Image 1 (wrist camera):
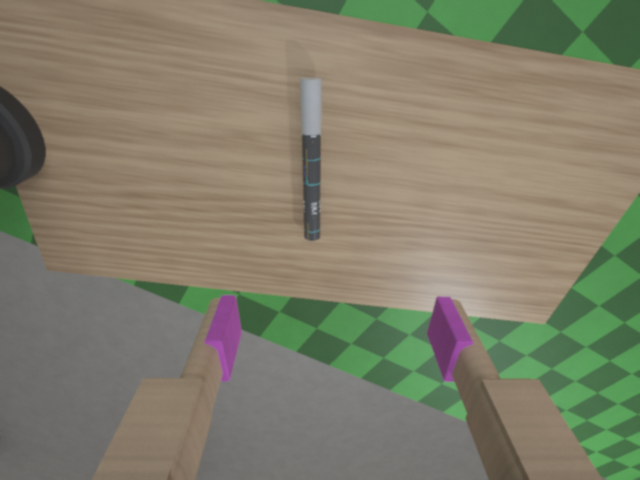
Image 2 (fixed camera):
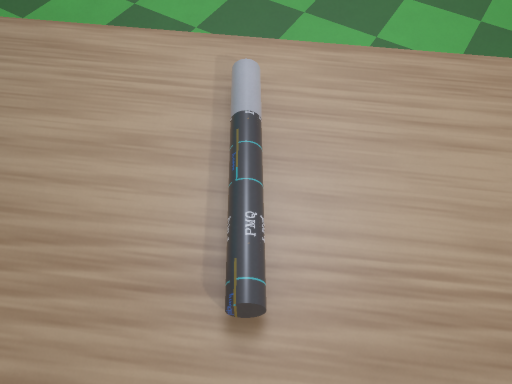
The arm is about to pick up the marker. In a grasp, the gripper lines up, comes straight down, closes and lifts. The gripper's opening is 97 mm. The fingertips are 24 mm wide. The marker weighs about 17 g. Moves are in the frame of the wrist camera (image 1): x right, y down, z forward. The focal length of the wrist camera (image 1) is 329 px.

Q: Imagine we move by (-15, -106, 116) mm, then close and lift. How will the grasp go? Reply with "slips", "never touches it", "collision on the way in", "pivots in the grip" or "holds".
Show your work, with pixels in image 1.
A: Open fingertips: (255, 160) and (368, 161)
Their height above the table: 8 mm
Way in: clear.
The fingers overlap it by 8 mm from their tips.
Width at the pads: 15 mm
Once gripped, the pads press on it about 5° from head-on.
Weight: about 17 g
Center of mass: (311, 167), 6 mm horizontally from the middle of where it's gripped
The pads can hold that.
Answer: holds
